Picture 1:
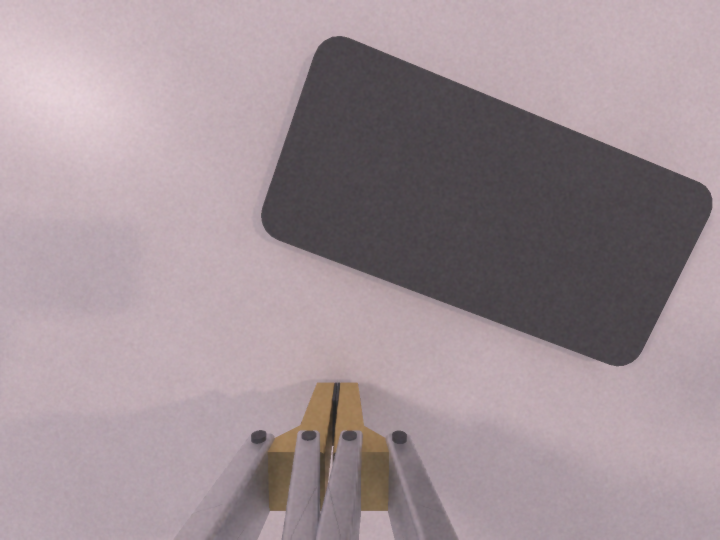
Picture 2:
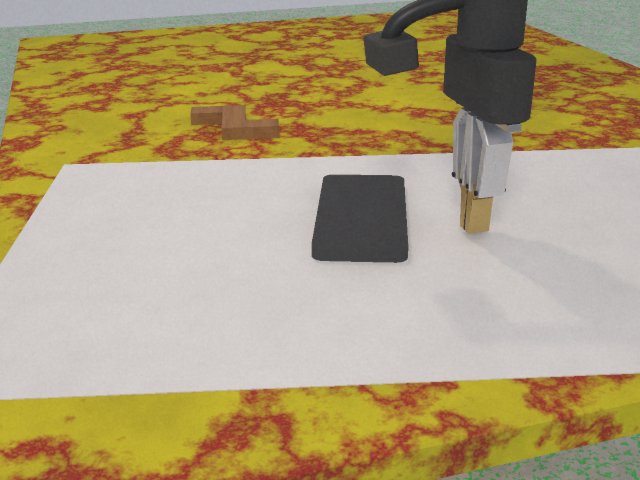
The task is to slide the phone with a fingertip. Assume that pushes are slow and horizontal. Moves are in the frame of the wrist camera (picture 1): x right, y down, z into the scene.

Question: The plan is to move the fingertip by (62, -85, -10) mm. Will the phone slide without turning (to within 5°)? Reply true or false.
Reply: true

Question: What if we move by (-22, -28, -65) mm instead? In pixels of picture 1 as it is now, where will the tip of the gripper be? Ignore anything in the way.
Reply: (229, 389)
